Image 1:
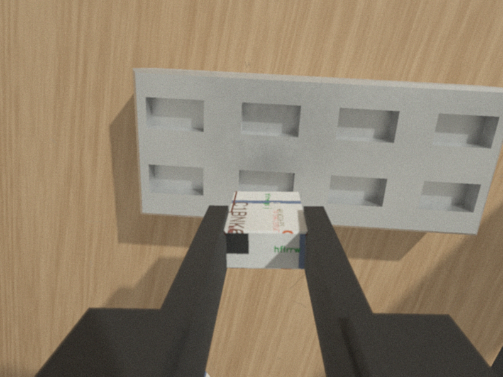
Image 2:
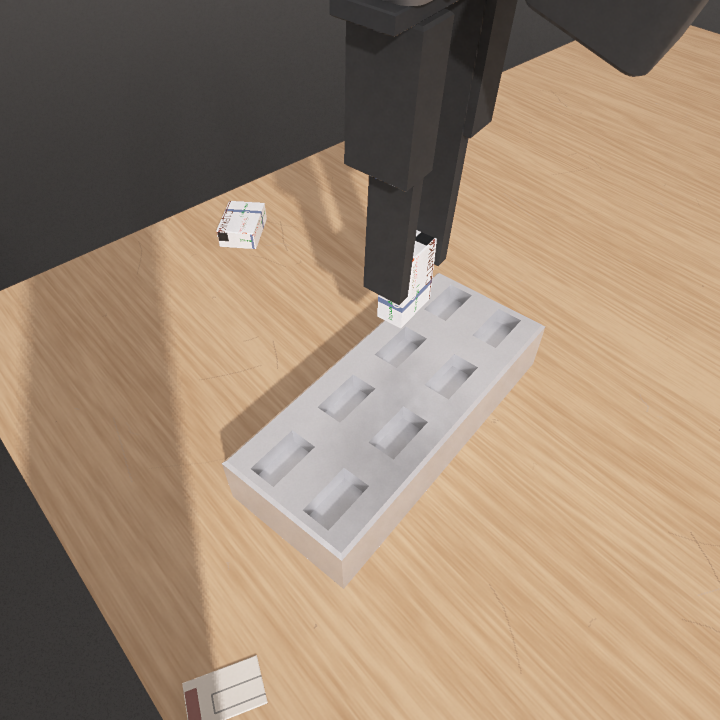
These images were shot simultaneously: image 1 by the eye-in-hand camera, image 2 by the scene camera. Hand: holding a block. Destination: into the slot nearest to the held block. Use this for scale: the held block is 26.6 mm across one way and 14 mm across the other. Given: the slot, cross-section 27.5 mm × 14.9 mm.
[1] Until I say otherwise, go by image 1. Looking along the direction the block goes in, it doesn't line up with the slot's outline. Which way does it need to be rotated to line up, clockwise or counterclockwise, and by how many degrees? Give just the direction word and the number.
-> clockwise 3.3
